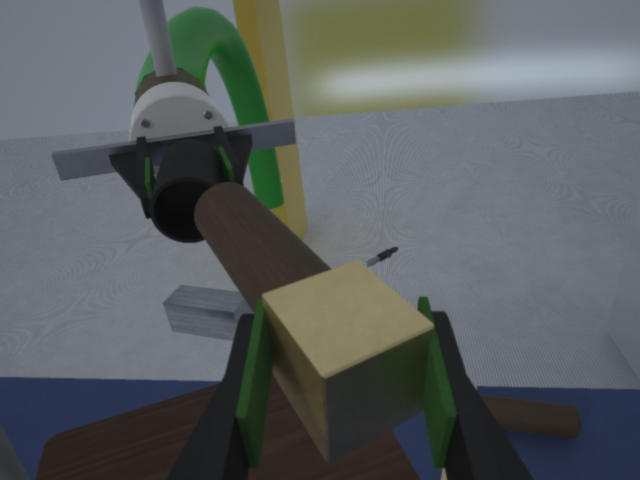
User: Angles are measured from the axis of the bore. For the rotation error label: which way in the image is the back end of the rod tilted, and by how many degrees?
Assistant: Right, 16°
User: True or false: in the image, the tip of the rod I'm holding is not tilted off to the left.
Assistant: False
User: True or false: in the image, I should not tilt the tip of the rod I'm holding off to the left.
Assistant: True
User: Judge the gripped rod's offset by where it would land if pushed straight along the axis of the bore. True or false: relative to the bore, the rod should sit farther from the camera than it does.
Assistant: True
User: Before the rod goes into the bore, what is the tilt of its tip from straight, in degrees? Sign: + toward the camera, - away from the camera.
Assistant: -3°
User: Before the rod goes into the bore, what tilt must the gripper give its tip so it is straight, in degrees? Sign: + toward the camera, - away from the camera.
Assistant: +3°
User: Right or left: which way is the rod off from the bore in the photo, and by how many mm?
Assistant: Right, 14.0 mm
